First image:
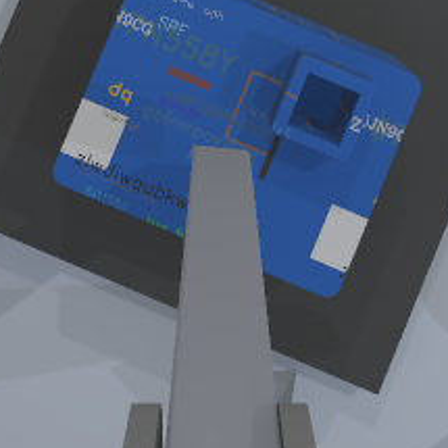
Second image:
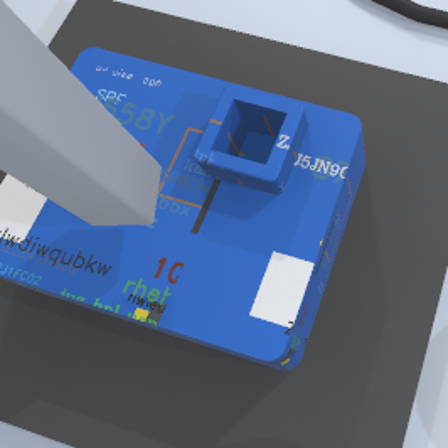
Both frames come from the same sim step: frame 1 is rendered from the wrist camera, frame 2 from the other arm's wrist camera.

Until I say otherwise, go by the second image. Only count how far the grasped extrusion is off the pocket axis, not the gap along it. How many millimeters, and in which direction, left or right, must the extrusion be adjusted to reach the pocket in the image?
26.4 mm, right
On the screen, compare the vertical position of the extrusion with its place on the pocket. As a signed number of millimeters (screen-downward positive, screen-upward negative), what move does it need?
-19.1 mm
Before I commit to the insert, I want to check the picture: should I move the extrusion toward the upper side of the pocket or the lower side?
Move it toward the upper side in the picture.
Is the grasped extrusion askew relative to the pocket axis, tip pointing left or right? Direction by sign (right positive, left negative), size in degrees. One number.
0
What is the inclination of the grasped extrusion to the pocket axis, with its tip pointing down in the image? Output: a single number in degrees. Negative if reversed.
-2
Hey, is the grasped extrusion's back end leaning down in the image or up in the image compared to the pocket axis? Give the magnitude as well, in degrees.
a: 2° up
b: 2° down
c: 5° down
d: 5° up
b
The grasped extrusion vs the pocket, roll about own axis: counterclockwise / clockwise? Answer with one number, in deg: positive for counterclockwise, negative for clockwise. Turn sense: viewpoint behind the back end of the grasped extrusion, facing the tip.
17
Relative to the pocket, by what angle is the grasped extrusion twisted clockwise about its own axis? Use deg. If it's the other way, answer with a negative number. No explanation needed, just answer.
-17
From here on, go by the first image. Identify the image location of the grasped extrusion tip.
[219, 176]
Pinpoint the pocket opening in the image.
[323, 109]
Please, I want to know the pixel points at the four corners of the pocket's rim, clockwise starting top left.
[308, 72], [360, 94], [339, 146], [287, 124]
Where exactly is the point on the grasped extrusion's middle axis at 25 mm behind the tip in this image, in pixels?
[219, 217]
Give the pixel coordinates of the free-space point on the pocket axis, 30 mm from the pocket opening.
[340, 143]
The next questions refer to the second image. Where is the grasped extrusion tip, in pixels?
[126, 194]
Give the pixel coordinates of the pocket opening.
[249, 130]
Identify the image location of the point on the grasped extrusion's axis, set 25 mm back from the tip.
[79, 156]
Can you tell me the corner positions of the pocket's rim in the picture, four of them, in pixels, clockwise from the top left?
[233, 98], [287, 112], [266, 164], [210, 149]
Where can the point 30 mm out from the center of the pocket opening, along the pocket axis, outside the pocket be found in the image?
[221, 72]
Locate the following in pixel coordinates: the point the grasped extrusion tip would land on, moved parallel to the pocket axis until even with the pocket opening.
[134, 201]
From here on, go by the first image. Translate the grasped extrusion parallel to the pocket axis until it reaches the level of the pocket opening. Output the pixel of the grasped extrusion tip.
[219, 169]
